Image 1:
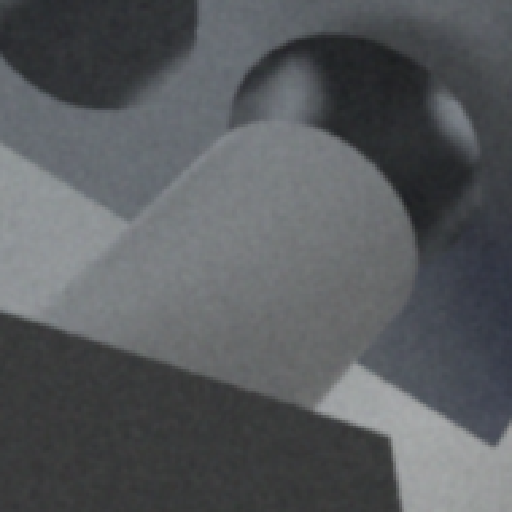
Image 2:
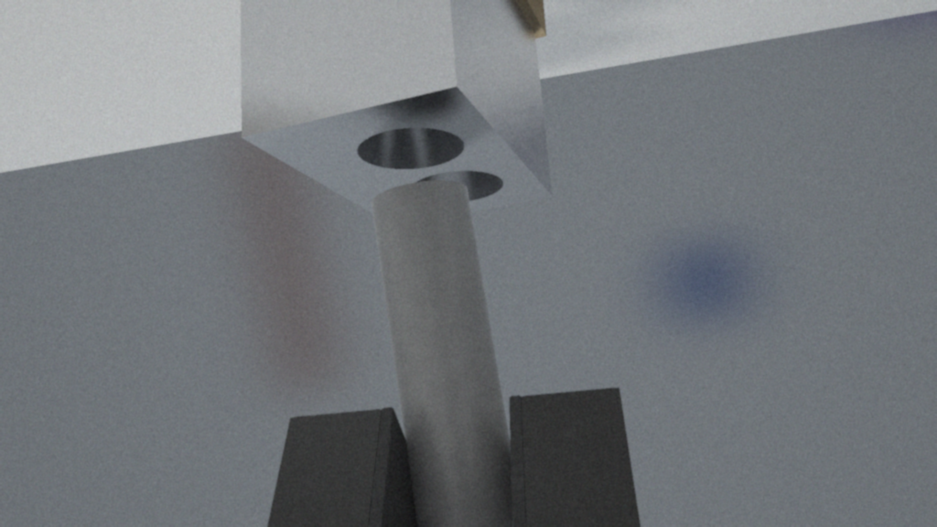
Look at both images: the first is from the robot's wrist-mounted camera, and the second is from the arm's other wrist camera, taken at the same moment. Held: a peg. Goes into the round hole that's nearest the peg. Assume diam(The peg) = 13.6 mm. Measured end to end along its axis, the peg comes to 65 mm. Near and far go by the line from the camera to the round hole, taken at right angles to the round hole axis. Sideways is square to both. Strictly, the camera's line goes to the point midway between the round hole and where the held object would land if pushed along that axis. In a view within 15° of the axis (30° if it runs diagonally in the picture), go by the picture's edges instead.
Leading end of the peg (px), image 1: (302, 230)
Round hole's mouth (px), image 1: (352, 155)
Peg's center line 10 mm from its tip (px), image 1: (215, 321)
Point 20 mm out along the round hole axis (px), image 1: (211, 329)
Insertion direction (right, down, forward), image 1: [0.50, -0.41, 0.77]
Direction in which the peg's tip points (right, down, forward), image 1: [0.57, -0.42, 0.70]
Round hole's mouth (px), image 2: (411, 149)
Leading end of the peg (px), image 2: (419, 196)
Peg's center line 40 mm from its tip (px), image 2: (465, 488)
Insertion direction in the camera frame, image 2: [-0.08, -0.97, 0.24]
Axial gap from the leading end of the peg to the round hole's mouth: 7.4 mm
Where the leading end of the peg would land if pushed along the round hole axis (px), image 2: (416, 147)
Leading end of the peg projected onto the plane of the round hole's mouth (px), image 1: (350, 170)
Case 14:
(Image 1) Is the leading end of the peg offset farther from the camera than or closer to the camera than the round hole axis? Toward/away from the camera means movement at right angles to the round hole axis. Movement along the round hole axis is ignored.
Farther
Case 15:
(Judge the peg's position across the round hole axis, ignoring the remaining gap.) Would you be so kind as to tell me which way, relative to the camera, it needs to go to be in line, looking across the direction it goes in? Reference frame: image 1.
Toward the camera
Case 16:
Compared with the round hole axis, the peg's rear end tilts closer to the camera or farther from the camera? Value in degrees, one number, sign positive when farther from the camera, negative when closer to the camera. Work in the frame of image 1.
4
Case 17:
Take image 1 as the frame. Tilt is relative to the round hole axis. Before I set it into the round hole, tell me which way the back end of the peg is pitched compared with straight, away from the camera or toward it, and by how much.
Away from the camera by 4°
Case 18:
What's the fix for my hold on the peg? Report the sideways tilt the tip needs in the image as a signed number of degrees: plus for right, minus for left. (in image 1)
-3°
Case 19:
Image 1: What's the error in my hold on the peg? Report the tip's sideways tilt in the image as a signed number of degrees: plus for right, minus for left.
3°
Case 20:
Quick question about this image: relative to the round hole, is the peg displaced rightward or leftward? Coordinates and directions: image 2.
It's displaced rightward.
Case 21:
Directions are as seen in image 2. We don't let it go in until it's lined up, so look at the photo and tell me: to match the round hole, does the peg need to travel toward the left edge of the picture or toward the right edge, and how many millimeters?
Toward the left edge, 0.8 mm
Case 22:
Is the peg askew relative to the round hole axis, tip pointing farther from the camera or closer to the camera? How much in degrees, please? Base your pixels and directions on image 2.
Closer, 2°
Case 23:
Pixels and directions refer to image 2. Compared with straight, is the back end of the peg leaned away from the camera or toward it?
Away from the camera
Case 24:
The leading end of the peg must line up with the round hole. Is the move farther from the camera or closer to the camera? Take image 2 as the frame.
Farther
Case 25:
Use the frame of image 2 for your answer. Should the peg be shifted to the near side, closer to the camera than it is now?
No
